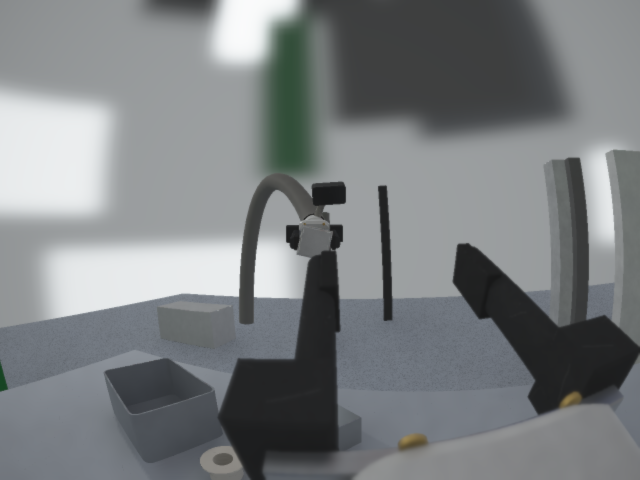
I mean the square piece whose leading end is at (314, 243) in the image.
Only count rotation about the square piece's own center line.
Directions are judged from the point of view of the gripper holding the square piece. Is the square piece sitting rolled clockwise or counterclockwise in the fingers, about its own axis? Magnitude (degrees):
counterclockwise, 14°
